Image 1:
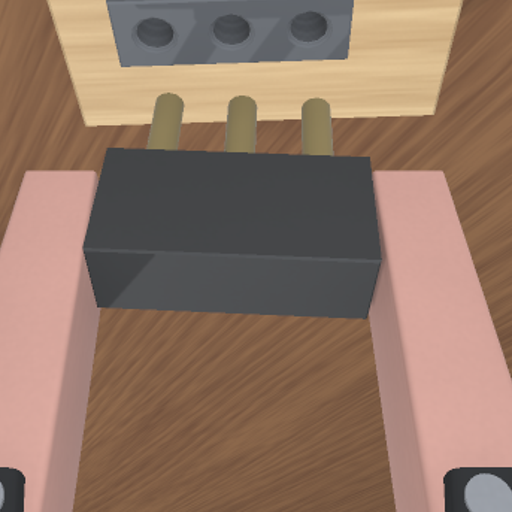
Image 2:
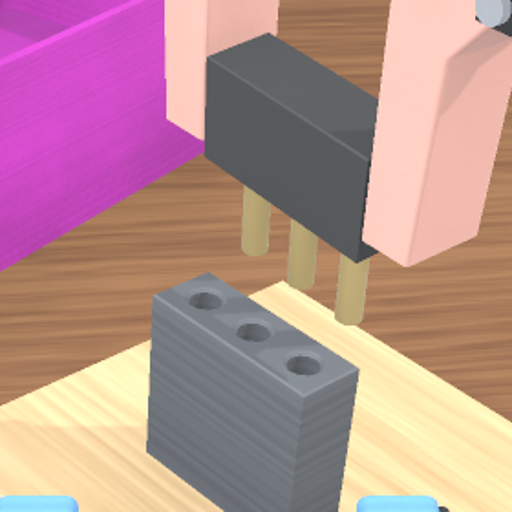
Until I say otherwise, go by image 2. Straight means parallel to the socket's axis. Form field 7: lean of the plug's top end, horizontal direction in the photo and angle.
Left, 1.7°
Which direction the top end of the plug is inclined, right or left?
It is inclined to the left.
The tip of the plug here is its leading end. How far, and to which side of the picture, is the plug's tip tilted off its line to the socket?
1.7° to the right
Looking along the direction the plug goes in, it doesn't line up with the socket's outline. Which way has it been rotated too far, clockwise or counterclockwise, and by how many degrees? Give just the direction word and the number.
clockwise 2.6
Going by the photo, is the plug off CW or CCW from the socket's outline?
It's off 2.6° CW.
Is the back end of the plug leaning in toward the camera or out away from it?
toward
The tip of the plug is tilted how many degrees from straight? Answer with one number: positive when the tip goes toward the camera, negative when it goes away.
-5.8°
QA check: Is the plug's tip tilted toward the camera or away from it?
The tip is tilted 5.8° away from the camera.
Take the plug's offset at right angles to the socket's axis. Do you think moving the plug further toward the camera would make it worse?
No
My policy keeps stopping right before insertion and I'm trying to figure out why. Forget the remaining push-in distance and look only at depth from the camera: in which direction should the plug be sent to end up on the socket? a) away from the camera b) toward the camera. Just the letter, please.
b
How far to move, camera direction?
9.4 mm toward the camera.
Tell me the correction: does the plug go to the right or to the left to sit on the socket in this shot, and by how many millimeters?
To the left, 7.0 millimeters
